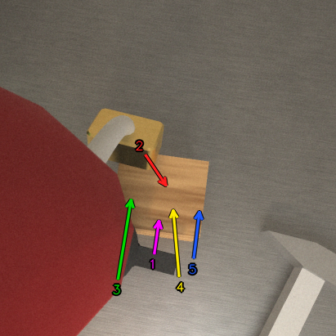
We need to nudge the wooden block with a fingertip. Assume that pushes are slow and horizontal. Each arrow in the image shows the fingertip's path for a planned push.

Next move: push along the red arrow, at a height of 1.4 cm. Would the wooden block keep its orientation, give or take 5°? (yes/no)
no
